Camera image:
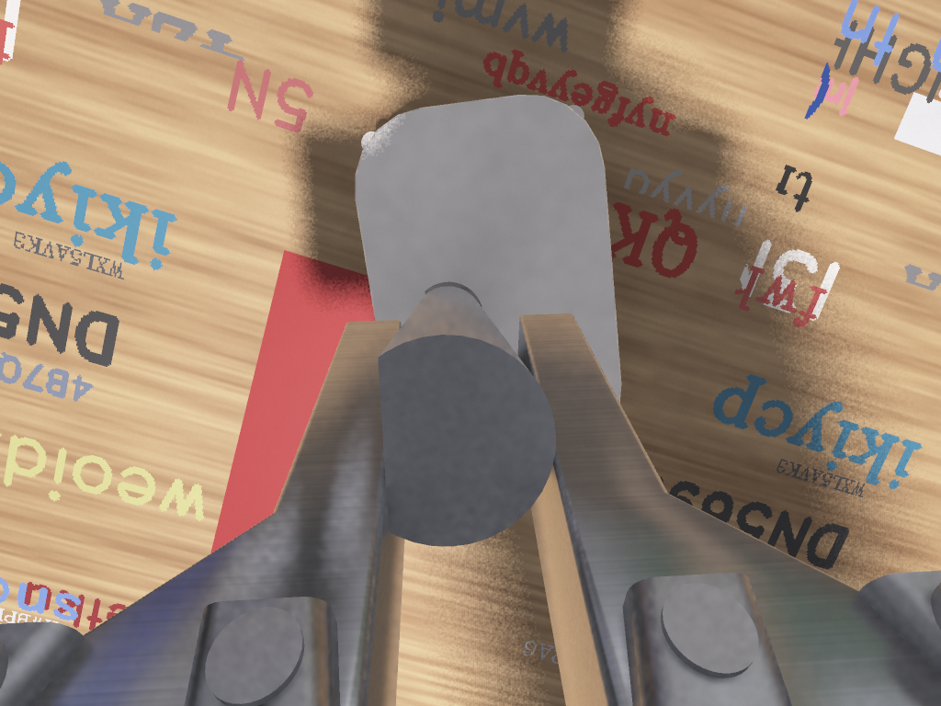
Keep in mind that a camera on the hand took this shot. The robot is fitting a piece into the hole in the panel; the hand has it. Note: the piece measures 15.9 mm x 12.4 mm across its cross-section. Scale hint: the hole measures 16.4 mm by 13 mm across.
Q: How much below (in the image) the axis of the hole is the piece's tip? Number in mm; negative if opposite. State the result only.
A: +0.2
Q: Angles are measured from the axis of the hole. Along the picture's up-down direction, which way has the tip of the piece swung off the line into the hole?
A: Downward
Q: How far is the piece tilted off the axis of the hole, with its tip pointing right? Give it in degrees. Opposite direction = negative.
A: -1
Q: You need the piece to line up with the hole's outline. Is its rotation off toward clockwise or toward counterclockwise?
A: It's off toward clockwise.
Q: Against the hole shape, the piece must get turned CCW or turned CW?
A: CCW
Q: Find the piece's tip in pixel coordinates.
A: (448, 322)
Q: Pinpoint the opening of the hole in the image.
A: (448, 316)
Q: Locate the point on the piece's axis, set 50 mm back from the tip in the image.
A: (447, 362)
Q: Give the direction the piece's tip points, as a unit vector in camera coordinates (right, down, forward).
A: [-0.04, -0.16, 0.99]
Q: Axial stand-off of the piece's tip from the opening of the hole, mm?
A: Hard to tell when looking along the axis: roughly 3 to 17 mm. A look from the side would help.
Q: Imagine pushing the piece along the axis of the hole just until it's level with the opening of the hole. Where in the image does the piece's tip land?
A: (448, 317)
